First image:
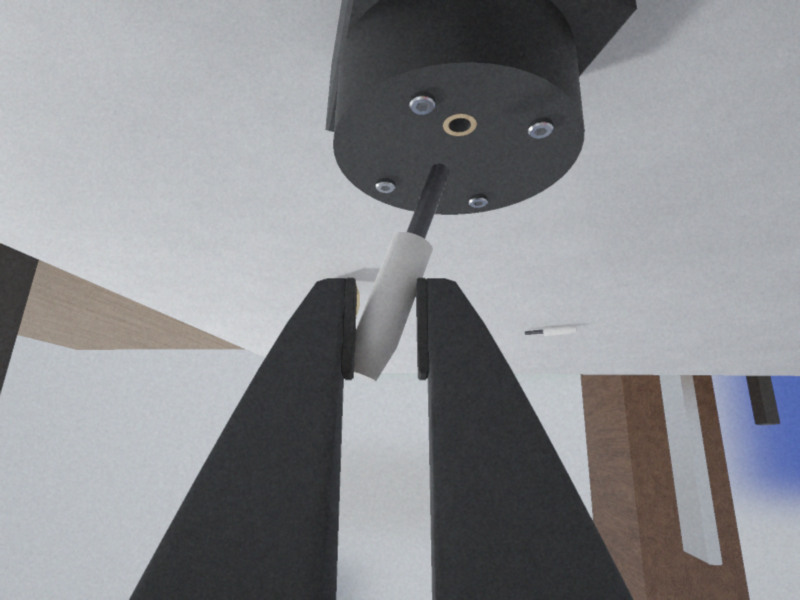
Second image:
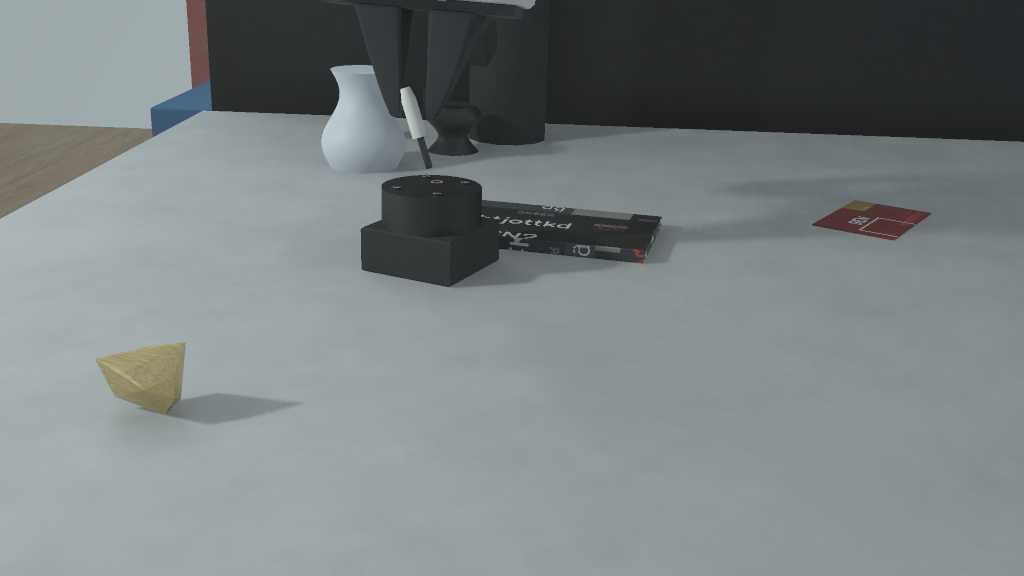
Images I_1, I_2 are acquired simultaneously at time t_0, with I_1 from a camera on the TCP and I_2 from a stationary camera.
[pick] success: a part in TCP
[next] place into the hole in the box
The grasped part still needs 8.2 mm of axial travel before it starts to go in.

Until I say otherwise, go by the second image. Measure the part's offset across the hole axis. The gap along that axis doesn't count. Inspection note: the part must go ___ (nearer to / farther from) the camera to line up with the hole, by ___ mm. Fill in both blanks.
Farther from, 2.1 mm

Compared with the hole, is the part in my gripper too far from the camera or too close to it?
It's too close to the camera.

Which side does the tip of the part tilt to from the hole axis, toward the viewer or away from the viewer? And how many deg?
5° toward

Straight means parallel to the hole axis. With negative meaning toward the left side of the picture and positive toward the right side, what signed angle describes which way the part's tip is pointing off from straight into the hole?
+17°

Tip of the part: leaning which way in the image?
Right
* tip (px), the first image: [441, 168]
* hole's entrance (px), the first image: [459, 125]
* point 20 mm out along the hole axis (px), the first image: [460, 212]
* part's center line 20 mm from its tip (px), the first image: [409, 252]
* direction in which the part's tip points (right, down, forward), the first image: [0.34, -0.90, 0.29]
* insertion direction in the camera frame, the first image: [0.03, -0.95, 0.30]
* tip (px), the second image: [429, 168]
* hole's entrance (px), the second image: [436, 181]
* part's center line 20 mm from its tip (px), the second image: [418, 133]
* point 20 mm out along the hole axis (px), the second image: [437, 146]
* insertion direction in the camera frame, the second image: [-0.03, 0.94, 0.33]
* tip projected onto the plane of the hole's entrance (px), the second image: [429, 182]
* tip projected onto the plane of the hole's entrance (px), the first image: [441, 134]
